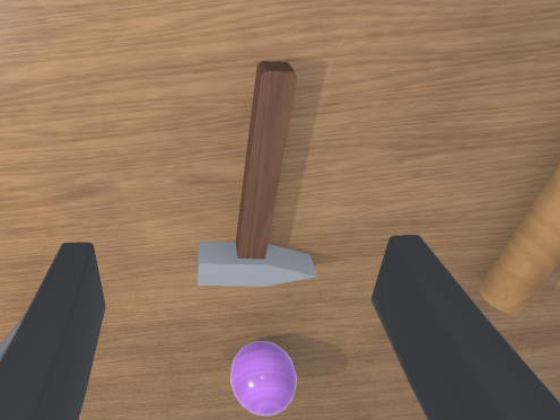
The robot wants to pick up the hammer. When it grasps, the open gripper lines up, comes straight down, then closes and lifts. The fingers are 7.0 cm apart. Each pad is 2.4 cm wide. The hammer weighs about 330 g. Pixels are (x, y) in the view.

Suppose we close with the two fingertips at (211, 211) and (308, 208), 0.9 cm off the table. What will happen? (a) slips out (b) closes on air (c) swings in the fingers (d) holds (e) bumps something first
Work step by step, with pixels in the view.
Way in: clear.
The fingers overlap it by 0.9 cm from their tips.
Width at the pads: 2.2 cm
Once gripped, the pads press on it head-on.
Weight: about 330 g
Center of mass: (246, 256), 4.3 cm horizontally from the middle of where it's gripped
The pads can hold that.
Answer: d
